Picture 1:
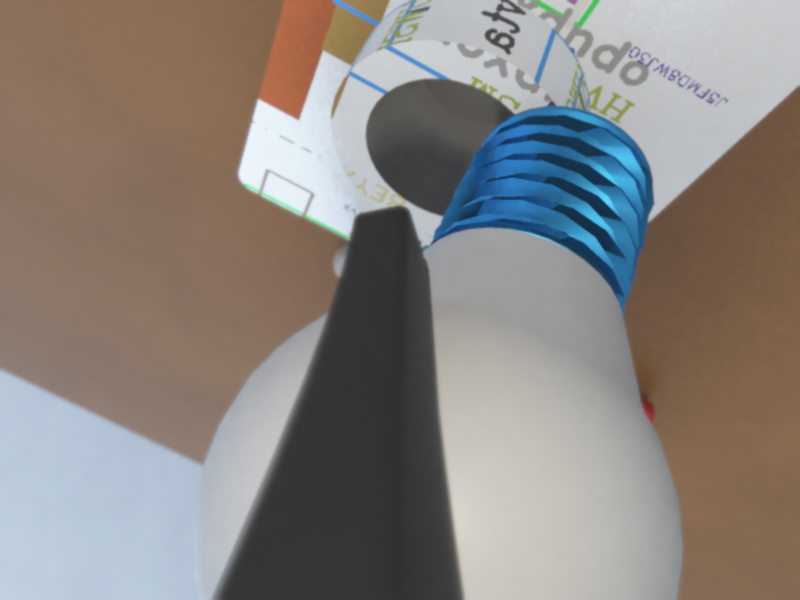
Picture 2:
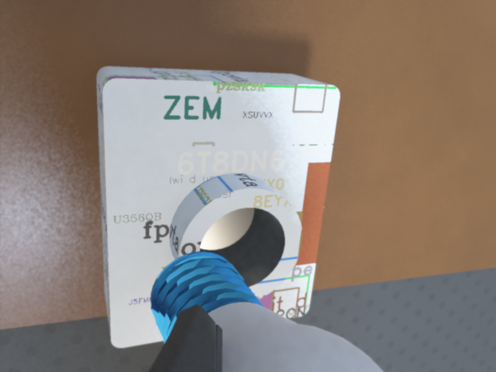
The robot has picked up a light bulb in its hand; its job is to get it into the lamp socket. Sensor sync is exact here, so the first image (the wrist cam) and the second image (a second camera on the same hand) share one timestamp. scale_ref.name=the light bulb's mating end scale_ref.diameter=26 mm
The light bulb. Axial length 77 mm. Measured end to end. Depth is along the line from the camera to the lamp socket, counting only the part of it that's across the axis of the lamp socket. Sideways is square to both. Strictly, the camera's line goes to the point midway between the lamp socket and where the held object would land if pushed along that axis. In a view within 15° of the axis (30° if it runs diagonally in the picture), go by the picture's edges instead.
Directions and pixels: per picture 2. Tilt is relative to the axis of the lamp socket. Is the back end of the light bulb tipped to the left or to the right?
right
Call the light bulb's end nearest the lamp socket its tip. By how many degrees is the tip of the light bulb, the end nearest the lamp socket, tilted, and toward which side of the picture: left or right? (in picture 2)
3° to the left
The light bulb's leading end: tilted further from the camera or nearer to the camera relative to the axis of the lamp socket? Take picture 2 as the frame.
nearer
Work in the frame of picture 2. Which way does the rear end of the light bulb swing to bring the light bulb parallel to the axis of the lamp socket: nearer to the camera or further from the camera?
nearer
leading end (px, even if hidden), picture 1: (562, 179)
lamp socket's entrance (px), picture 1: (448, 155)
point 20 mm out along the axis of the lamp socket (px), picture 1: (408, 247)
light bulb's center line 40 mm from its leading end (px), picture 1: (478, 401)
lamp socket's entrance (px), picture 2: (243, 249)
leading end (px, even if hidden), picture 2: (193, 289)
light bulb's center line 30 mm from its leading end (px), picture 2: (235, 361)
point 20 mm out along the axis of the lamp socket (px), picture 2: (270, 286)
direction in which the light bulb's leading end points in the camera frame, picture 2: [-0.42, -0.35, 0.84]
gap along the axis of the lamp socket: 3.2 mm
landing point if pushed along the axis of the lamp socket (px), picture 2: (191, 283)
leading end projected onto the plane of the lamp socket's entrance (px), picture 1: (566, 165)
